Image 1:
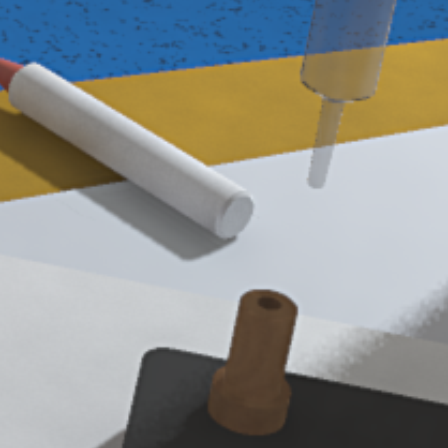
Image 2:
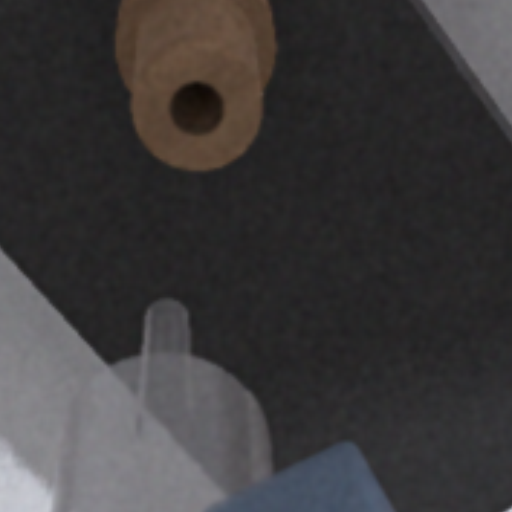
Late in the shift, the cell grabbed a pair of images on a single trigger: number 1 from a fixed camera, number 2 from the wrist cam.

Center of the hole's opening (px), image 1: [269, 303]
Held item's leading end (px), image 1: [315, 184]
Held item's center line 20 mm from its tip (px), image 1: [336, 87]
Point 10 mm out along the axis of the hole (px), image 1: [278, 258]
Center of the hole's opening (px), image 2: [197, 109]
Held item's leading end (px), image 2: [167, 317]
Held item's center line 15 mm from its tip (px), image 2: [165, 408]
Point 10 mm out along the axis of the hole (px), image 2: [197, 147]
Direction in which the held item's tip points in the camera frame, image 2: [-0.04, -0.54, 0.84]
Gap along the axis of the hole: 2.98 cm
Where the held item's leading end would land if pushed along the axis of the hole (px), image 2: [169, 180]
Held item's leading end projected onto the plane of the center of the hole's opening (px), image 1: [285, 322]

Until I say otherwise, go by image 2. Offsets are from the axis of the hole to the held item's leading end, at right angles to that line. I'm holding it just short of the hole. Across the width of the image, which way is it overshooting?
To the left.

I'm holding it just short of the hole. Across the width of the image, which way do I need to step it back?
To the right.

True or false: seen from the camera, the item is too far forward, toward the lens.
False

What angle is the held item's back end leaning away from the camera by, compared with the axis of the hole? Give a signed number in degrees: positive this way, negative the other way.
0

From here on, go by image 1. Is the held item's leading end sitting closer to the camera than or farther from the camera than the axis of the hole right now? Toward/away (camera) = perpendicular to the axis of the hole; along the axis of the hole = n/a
Closer
